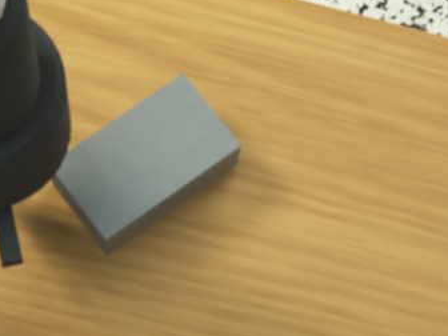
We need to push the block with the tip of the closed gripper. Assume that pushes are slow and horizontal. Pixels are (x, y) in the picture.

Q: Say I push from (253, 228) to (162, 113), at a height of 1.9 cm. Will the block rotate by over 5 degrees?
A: Yes.

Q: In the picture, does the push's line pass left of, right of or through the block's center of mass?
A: Right of it

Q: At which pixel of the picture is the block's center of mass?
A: (144, 165)
